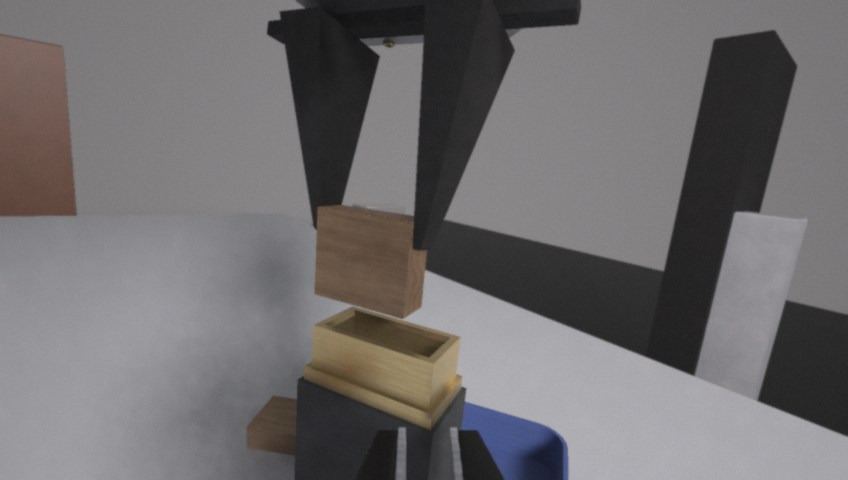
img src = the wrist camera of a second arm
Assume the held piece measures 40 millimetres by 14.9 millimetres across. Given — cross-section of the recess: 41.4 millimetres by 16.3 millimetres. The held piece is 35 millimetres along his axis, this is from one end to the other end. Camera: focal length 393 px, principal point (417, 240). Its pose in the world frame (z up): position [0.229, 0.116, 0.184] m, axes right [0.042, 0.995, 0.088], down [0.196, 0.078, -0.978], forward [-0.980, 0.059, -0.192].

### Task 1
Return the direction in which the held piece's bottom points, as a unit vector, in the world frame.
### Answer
[0.00, 0.00, -1.00]
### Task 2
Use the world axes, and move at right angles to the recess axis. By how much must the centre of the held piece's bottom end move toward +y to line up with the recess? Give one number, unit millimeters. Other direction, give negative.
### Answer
9
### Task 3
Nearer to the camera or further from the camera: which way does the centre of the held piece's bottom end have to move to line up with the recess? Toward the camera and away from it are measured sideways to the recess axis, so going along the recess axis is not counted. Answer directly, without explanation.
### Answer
Nearer
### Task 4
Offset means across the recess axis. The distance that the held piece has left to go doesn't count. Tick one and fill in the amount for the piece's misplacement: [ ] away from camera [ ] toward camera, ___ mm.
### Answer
Away from camera, 6 mm
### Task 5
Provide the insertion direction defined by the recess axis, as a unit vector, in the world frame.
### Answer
[0.00, 0.00, -1.00]
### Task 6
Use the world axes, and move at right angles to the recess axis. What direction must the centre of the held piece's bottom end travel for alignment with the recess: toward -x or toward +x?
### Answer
+x
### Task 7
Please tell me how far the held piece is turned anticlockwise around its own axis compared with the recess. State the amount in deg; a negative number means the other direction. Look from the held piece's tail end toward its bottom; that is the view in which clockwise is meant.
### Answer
0
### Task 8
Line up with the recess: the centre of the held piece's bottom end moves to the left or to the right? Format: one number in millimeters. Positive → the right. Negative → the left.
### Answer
9
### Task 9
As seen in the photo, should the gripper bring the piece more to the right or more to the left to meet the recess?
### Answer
It should bring it more to the right.
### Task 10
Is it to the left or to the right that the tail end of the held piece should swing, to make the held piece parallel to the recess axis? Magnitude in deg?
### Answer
0 degrees
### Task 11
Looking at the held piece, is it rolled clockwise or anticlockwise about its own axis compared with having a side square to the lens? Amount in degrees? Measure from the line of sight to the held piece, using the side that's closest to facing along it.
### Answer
Clockwise, 32 degrees
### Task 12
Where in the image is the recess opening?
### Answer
(387, 330)
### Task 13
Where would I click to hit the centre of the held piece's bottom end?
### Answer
(367, 300)
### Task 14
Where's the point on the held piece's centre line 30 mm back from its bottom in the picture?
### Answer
(372, 225)
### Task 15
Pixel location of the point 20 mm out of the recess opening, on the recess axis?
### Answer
(391, 280)
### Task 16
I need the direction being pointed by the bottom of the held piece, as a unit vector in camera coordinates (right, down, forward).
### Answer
[-0.09, 0.98, 0.19]
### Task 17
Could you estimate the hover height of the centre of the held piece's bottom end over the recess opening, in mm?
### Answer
9 mm
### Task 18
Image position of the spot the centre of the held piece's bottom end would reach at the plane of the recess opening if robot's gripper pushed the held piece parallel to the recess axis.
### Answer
(365, 323)
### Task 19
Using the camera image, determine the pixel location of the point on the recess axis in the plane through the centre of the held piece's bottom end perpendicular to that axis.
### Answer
(389, 307)
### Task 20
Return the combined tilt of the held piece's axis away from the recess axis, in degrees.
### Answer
0 degrees
